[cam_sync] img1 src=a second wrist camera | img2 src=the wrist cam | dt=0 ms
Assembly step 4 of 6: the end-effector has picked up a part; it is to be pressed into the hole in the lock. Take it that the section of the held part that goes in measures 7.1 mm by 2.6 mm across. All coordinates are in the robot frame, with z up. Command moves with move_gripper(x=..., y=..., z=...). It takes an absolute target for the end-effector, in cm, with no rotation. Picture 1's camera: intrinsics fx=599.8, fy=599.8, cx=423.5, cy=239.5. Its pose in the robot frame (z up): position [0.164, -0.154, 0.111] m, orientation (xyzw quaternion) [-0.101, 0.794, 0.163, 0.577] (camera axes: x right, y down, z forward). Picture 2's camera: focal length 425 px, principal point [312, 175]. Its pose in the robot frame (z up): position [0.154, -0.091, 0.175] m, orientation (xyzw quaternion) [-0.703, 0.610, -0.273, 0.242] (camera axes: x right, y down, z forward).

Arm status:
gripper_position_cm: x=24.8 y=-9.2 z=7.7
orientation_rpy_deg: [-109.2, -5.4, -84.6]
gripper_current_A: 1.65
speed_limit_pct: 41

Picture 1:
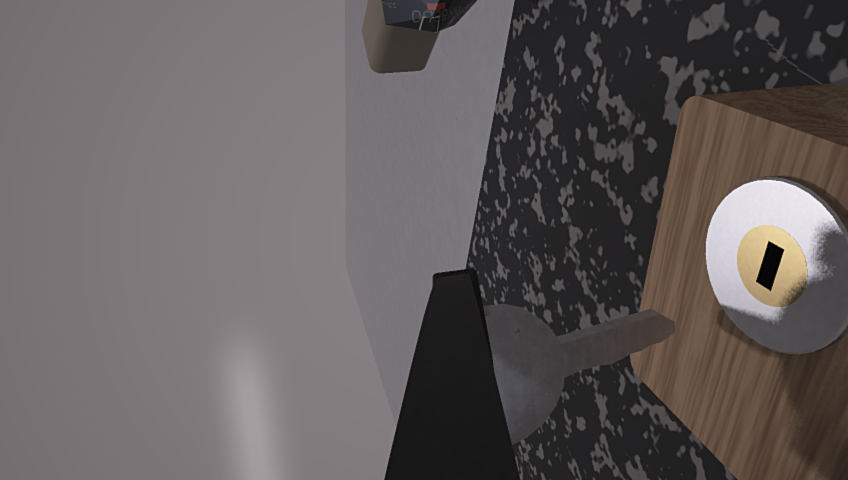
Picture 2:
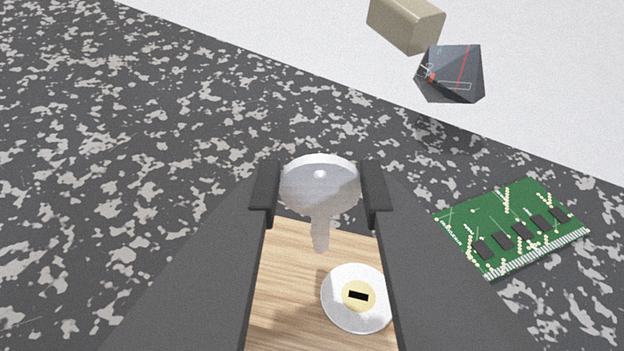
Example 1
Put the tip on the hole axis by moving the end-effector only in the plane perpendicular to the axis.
move_gripper(x=23.5, y=-10.8, z=7.7)
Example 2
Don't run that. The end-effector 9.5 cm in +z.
move_gripper(x=24.8, y=-9.2, z=17.2)
